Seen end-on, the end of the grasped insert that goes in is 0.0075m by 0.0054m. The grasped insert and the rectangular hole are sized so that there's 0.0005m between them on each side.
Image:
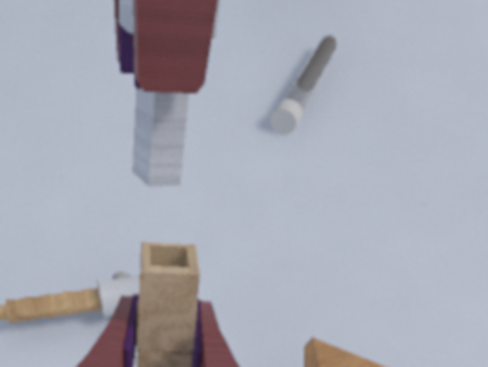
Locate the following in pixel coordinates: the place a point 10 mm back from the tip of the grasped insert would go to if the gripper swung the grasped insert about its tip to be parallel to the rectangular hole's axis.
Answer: (158, 112)
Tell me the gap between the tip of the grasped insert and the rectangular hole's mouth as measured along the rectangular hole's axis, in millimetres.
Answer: 11.7 mm
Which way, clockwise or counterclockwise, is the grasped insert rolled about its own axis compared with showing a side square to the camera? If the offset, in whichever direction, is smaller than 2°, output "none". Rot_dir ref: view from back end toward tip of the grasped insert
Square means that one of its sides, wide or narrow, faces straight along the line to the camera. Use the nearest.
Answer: Counterclockwise
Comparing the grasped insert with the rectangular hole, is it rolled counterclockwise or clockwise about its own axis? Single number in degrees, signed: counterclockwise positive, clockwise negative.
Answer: 22
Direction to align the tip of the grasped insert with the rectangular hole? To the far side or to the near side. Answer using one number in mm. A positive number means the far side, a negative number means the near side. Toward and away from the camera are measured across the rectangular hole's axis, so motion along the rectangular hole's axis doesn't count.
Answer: -3.1
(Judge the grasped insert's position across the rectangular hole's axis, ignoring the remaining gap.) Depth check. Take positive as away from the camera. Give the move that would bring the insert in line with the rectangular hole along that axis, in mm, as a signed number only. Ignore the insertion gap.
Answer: -3.1
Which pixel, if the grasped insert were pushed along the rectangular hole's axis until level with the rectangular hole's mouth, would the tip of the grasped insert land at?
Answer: (152, 247)
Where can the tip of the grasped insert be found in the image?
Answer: (155, 179)
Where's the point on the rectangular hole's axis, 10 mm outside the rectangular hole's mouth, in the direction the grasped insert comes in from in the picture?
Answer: (173, 197)
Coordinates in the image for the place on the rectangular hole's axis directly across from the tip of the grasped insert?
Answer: (173, 186)
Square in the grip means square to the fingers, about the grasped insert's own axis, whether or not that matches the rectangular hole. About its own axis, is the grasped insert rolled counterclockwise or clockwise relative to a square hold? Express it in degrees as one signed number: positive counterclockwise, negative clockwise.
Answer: 10
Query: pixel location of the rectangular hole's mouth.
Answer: (169, 255)
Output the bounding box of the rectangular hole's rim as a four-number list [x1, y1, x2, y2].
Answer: [150, 244, 189, 267]
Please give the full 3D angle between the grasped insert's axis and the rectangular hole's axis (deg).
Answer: 1°
